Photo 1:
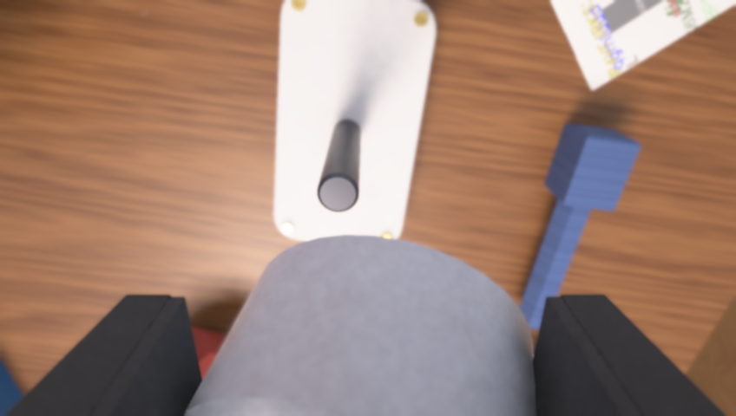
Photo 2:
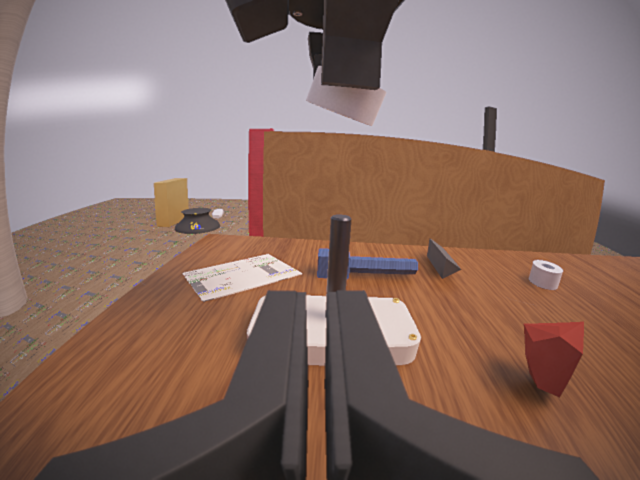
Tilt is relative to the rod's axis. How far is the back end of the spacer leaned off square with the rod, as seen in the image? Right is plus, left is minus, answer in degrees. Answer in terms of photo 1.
-13°
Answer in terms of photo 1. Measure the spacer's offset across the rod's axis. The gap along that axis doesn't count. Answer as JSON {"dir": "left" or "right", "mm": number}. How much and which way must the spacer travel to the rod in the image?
{"dir": "left", "mm": 8.8}
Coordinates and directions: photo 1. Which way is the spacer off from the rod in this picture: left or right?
right
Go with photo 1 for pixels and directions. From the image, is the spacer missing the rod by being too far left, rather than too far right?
No
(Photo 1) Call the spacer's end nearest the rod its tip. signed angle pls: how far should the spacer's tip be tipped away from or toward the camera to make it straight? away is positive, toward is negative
+18°
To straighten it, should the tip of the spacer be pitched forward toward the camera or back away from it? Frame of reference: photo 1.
The tip should be pitched back away from the camera.
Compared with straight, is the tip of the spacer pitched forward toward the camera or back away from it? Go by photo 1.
The tip is pitched forward toward the camera.
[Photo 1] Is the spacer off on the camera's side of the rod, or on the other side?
the camera's side
